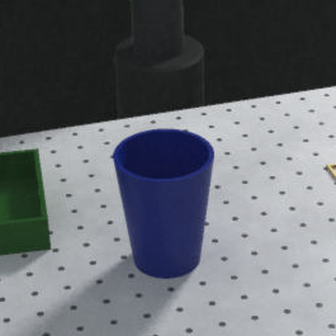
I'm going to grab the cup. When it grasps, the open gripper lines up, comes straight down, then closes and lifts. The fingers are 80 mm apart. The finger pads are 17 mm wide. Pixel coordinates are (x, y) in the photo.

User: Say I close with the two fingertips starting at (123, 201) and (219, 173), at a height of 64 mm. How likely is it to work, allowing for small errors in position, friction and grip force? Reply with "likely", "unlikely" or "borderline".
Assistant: unlikely
